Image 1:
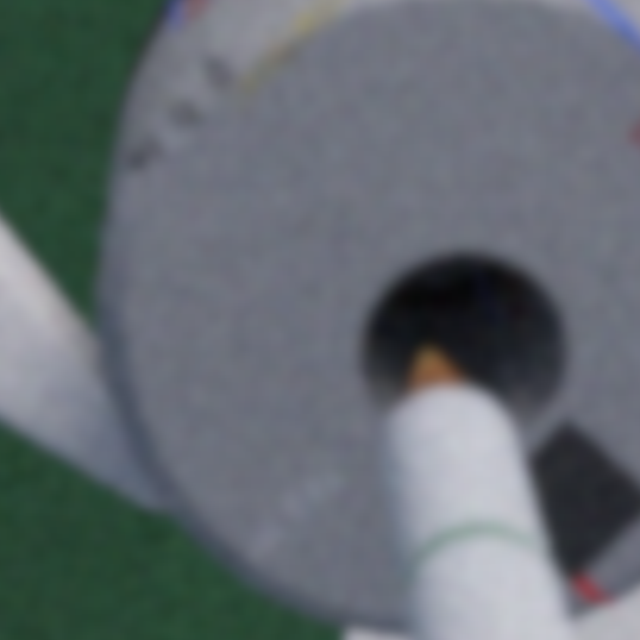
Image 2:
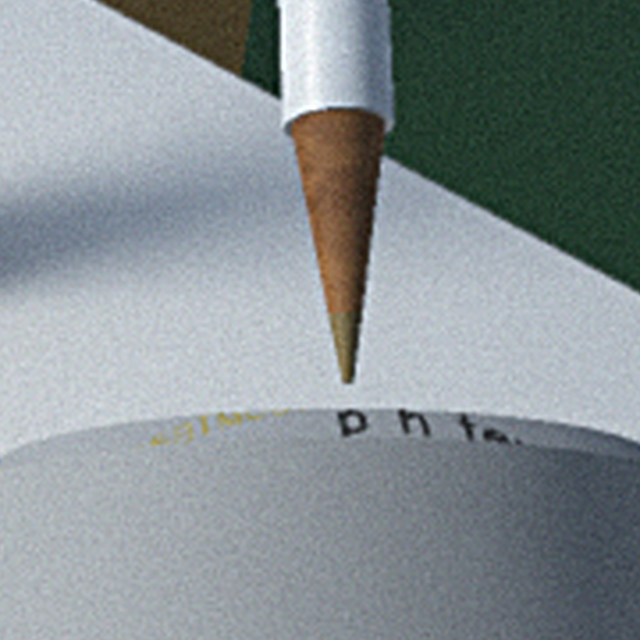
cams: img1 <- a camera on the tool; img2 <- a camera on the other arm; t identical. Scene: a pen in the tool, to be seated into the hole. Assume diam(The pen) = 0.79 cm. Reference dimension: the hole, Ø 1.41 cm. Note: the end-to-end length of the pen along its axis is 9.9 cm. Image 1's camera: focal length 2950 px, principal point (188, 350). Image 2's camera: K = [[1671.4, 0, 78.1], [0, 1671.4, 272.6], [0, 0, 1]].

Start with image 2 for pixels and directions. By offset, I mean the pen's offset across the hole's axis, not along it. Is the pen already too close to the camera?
Yes
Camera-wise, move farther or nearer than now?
Farther
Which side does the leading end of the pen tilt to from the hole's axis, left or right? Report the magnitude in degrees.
0°
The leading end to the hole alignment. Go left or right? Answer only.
left
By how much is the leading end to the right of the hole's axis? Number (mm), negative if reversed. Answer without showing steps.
1.2
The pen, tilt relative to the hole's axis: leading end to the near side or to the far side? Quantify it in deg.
1° to the far side
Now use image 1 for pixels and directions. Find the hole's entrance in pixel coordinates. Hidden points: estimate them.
(464, 352)
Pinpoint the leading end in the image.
(427, 355)
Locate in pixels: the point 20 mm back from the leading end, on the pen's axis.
(449, 458)
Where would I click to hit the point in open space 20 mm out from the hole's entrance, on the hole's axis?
(491, 454)
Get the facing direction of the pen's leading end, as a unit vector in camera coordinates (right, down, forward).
[0.01, -0.30, 0.95]
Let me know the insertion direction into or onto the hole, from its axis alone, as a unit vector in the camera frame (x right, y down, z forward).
[0.01, -0.31, 0.95]
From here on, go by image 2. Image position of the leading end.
(348, 382)
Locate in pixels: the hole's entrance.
(333, 482)
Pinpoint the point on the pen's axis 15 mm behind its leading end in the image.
(340, 176)
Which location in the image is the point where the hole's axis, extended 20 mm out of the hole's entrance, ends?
(325, 210)
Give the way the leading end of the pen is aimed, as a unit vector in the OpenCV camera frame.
[-0.01, 0.96, -0.28]
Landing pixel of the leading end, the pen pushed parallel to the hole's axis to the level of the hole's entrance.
(351, 473)
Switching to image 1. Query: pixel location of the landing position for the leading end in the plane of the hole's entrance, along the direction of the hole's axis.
(420, 326)
